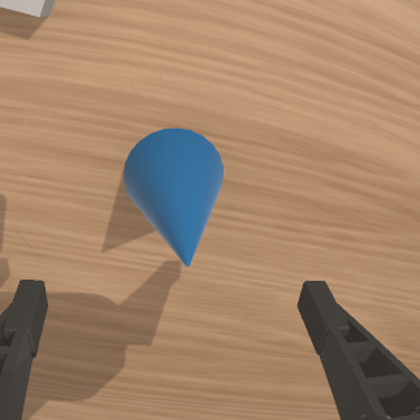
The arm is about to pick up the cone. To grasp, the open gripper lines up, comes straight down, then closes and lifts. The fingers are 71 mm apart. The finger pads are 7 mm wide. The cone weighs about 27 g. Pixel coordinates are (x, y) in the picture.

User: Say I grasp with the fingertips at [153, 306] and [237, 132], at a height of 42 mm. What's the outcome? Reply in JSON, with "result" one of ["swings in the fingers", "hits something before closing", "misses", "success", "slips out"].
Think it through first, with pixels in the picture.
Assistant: Way in: clear.
The fingers overlap it by 22 mm from their tips.
Width at the pads: 14 mm
Once gripped, the pads press on it about 15° from head-on.
Weight: about 27 g
Center of mass: [176, 193], 3 mm horizontally from the middle of where it's gripped
The pads can hold that.
Answer: {"result": "success"}
